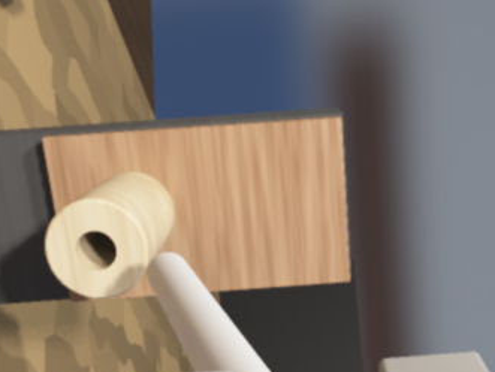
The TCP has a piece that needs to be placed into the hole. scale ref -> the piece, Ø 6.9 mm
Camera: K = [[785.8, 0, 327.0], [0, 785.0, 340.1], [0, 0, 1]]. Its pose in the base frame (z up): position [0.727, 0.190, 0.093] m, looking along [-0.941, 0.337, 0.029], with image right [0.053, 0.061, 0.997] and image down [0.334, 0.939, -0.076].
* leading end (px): (167, 272)
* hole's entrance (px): (96, 250)
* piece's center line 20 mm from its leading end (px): (186, 302)
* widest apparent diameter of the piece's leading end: 41 px
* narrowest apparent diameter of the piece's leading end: 40 px
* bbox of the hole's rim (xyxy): [75, 230, 116, 270]
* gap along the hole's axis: 12.6 mm
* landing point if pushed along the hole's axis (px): (177, 255)

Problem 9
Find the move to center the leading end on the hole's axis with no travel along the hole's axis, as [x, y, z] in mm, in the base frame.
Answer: [0.0, -1.9, -14.5]

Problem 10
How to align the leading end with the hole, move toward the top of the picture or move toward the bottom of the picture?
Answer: up

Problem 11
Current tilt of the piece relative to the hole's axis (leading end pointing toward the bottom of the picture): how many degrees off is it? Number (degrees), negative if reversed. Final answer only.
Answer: +1.0

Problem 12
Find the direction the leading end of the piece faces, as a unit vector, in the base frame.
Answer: [-0.96, 0.00, -0.27]

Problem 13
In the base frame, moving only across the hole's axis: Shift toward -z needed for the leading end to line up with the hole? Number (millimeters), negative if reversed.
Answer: +14.5

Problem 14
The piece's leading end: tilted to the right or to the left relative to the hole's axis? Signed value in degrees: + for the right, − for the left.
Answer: -15.8
